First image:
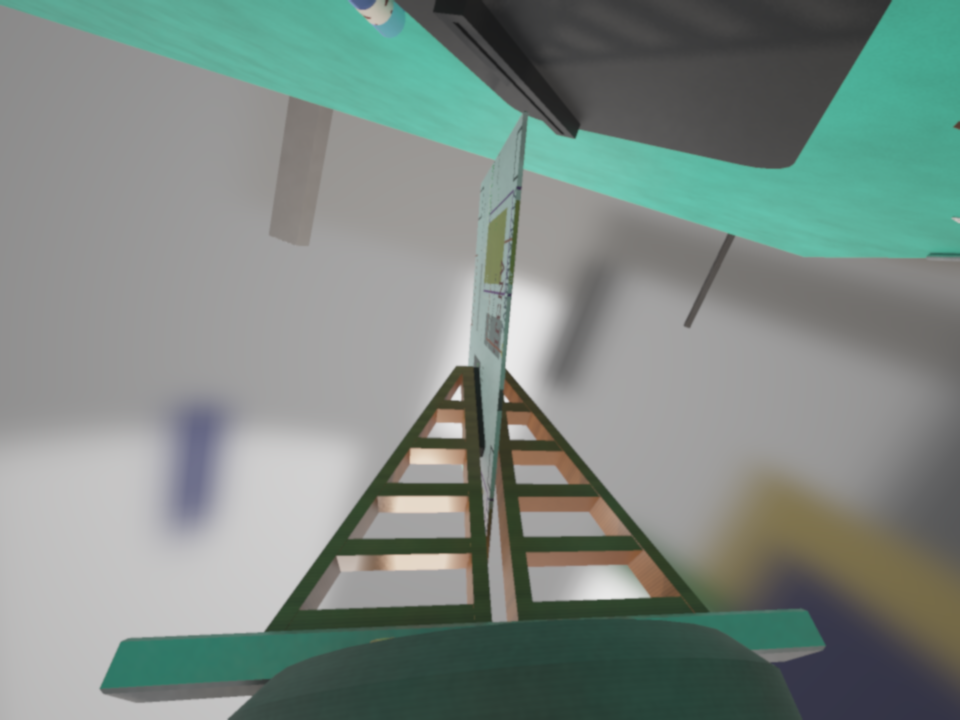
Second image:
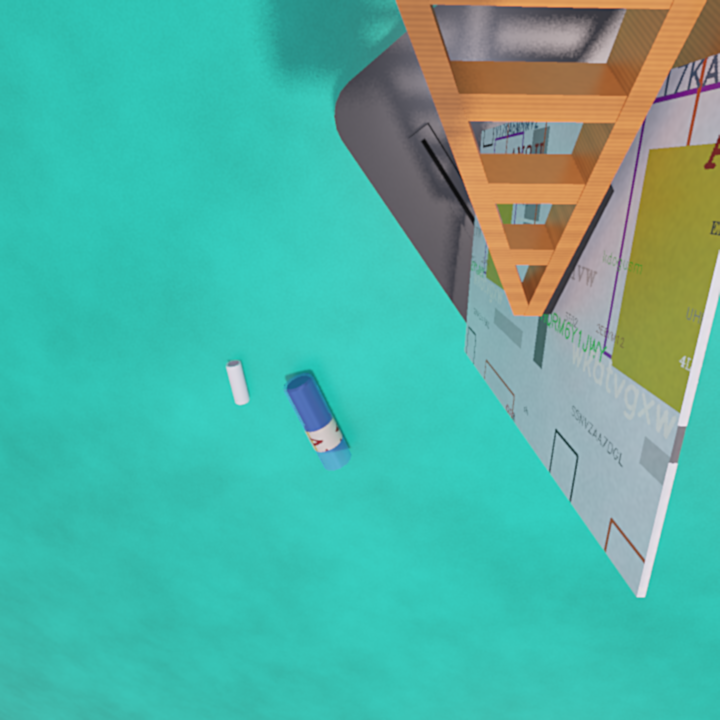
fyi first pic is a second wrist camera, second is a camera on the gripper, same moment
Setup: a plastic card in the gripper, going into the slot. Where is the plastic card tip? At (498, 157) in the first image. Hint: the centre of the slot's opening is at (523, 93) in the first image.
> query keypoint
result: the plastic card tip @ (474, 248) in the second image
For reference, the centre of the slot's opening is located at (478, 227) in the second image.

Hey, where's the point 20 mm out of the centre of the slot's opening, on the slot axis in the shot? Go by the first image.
(494, 188)
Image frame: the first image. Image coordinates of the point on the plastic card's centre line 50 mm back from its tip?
(481, 370)
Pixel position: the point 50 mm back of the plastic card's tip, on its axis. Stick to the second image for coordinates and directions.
(550, 290)
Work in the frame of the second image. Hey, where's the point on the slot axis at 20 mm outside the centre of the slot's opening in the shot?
(479, 250)
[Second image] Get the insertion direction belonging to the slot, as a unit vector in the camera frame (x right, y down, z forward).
[0.18, -0.49, 0.85]
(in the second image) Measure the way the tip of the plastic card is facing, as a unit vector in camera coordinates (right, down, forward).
[-0.03, -0.34, 0.94]
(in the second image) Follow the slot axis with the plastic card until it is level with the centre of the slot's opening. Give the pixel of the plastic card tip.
(473, 233)
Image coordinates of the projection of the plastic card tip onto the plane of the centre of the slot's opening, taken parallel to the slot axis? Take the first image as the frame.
(517, 92)
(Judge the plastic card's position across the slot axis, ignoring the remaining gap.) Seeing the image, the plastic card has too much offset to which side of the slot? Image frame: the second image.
The left
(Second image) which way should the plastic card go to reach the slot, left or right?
right
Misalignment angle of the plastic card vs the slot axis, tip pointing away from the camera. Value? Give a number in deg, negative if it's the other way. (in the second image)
8.5
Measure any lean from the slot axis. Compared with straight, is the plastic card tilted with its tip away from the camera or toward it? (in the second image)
It's tilted with its tip away from the camera.
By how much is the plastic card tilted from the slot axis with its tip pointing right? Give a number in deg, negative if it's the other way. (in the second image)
-13.4
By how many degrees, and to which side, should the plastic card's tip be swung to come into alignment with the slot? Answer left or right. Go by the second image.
13.4 degrees, right
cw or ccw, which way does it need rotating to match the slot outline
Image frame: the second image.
ccw
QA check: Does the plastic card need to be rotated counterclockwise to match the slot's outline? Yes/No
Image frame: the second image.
Yes
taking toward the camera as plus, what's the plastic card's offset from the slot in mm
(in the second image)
-1 mm
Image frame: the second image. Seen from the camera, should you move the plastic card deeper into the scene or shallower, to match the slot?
Shallower
